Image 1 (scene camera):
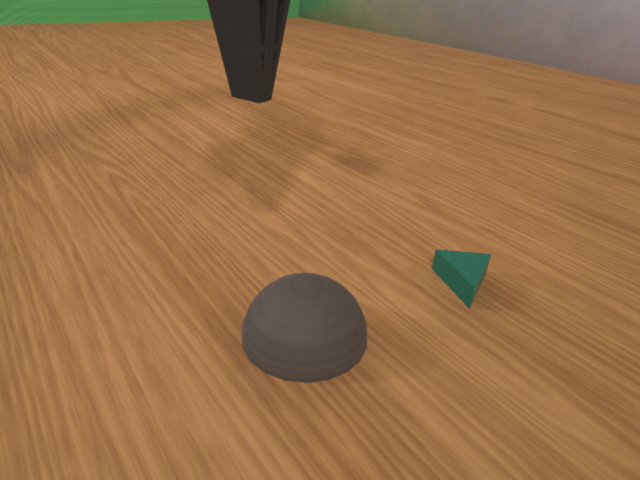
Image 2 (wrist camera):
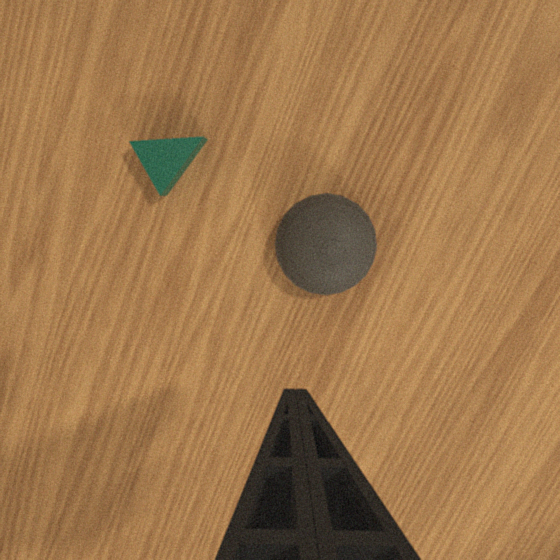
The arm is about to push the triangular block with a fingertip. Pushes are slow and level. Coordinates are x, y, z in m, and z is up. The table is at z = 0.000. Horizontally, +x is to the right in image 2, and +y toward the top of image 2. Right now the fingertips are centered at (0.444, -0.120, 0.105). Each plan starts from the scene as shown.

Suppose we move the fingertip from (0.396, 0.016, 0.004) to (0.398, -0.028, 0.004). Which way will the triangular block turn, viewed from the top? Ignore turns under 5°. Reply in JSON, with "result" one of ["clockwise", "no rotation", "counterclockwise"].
{"result": "clockwise"}

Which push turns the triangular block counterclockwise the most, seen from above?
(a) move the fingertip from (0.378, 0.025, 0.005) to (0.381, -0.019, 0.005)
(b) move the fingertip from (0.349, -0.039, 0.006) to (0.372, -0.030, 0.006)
(b)

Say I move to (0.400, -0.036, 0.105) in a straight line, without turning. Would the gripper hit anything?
No

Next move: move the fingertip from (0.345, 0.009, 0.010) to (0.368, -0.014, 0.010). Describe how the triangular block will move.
It slides, and turns counterclockwise by about 30° (seen from above).

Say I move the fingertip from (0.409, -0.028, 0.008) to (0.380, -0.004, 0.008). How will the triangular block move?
It slides, and turns counterclockwise by about 55° (seen from above).

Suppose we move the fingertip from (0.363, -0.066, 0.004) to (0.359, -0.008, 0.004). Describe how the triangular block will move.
It slides, and turns clockwise by about 20° (seen from above).

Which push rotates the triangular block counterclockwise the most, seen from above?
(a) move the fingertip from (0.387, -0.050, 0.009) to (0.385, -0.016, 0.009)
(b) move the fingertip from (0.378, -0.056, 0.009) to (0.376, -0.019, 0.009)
(a)

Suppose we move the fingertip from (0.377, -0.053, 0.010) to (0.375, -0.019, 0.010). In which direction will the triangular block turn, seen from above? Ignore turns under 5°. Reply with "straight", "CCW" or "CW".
CW

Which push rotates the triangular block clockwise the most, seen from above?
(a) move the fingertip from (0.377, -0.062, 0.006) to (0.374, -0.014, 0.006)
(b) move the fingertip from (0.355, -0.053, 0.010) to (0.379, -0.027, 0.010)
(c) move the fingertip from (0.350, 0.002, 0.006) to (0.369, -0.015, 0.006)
(a)
